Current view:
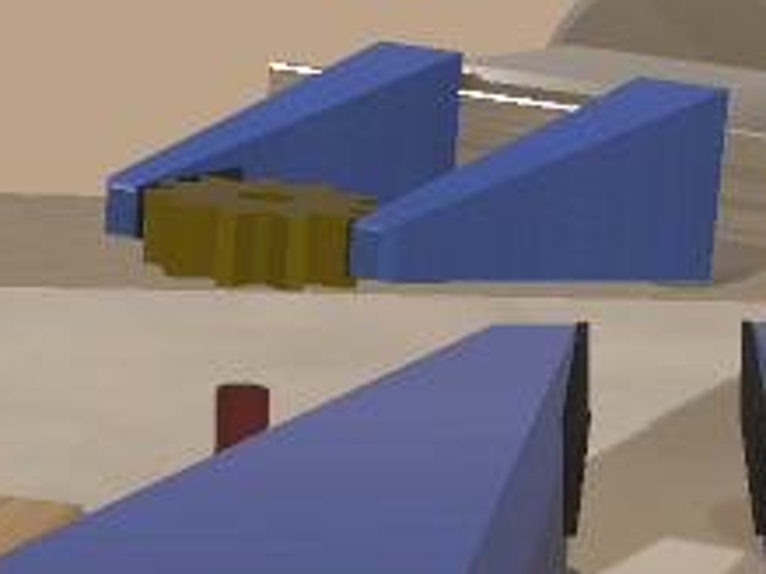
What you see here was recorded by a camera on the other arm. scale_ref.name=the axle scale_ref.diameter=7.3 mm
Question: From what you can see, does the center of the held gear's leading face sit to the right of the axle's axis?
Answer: Yes
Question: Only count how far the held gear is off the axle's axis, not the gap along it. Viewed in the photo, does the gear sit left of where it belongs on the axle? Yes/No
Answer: No
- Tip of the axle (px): [243, 389]
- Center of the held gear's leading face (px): [262, 267]
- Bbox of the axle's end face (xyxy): [216, 383, 269, 395]
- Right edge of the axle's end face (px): [269, 390]
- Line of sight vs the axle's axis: 77°
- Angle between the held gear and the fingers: 90°
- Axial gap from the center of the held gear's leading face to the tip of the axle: 17.2 mm
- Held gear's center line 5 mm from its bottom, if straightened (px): [263, 230]
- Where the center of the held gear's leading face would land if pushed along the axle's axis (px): [257, 391]
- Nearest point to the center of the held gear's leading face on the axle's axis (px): [247, 265]
